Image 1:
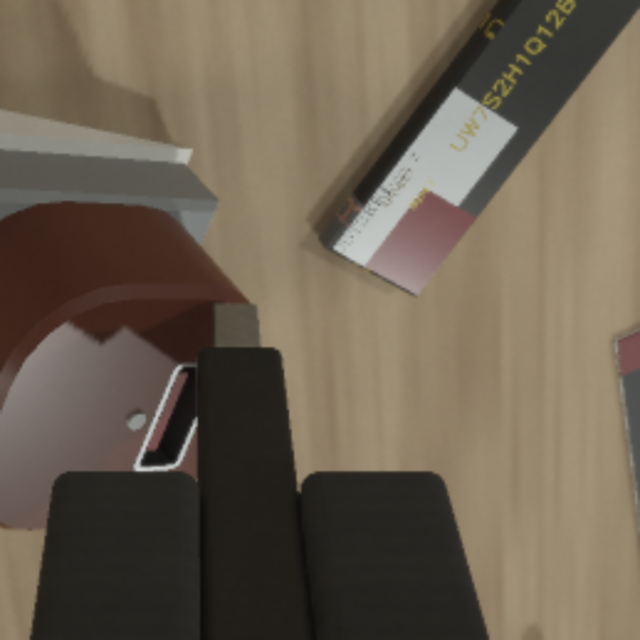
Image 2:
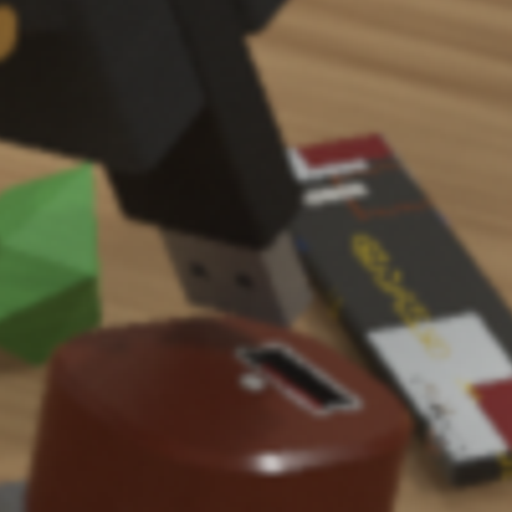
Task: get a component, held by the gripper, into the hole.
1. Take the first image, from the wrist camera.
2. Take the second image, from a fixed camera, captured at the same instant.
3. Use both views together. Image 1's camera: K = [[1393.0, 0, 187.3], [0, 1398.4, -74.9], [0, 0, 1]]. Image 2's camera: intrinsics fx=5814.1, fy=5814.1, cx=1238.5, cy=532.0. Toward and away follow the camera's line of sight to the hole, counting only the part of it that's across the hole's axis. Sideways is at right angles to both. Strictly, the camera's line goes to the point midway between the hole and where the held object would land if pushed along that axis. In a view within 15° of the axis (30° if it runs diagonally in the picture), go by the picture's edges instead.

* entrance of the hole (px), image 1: (177, 416)
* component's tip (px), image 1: (234, 356)
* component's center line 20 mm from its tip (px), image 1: (241, 482)
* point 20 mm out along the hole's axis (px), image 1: (282, 560)
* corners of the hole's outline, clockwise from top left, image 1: (179, 367), (217, 366), (175, 464), (137, 467)
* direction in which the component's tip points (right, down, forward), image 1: [0.00, -0.24, 0.97]
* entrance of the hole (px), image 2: (297, 378)
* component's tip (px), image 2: (250, 302)
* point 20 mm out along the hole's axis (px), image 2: (336, 186)
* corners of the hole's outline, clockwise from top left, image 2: (237, 353), (279, 347), (357, 404), (315, 410)
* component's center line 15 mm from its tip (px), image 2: (206, 188)
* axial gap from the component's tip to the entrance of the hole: 0.32 cm
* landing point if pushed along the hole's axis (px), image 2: (244, 332)
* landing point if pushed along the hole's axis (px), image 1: (218, 337)

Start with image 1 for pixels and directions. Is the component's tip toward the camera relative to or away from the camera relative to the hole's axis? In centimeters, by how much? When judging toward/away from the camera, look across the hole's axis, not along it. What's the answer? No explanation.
0.55 cm toward

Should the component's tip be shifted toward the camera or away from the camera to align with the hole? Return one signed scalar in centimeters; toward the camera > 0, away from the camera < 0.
-0.55

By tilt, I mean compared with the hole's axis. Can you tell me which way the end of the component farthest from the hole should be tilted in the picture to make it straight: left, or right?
Right

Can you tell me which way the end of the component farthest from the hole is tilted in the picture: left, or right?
Left

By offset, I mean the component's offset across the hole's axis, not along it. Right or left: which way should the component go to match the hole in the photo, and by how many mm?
Left, 8.2 mm

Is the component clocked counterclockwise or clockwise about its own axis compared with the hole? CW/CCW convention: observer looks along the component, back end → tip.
counterclockwise

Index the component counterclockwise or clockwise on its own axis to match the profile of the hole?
clockwise

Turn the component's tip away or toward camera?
toward

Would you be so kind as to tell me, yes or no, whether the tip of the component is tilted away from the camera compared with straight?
Yes

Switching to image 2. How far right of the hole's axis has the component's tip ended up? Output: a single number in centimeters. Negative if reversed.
-0.57

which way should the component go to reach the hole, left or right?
right
